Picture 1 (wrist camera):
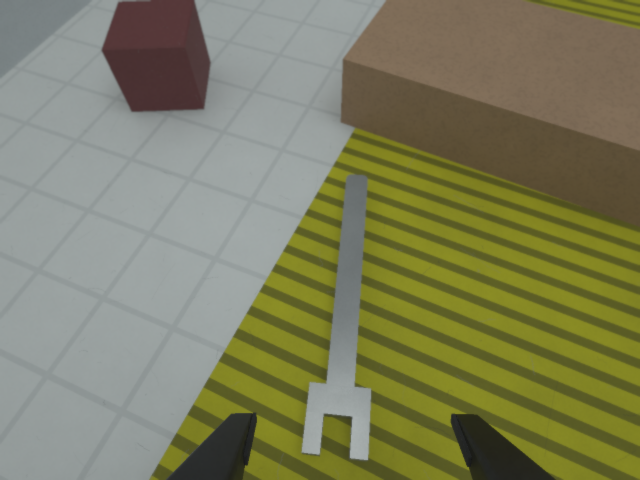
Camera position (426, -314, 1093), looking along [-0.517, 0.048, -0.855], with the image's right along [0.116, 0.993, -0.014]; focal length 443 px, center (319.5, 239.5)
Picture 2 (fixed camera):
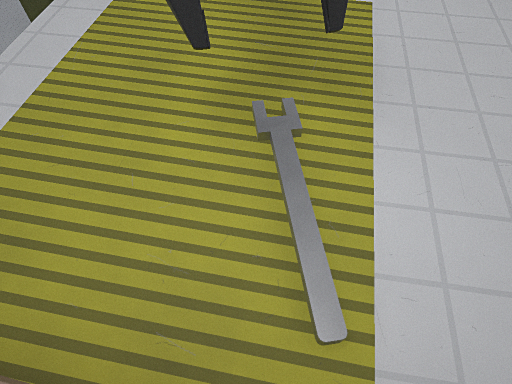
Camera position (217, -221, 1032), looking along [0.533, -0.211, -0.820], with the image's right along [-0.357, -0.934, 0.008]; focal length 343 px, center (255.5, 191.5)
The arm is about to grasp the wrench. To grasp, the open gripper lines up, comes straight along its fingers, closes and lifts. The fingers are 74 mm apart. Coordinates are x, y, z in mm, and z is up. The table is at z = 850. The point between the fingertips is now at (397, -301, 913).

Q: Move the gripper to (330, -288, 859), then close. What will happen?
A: It's held firmly, and lifts cleanly.

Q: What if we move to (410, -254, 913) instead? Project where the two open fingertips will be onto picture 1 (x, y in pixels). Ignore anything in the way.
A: (383, 436) and (583, 437)

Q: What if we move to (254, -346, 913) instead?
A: (162, 150) and (298, 150)

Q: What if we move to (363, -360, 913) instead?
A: (110, 348) and (288, 348)

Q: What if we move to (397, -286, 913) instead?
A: (295, 411) and (488, 412)
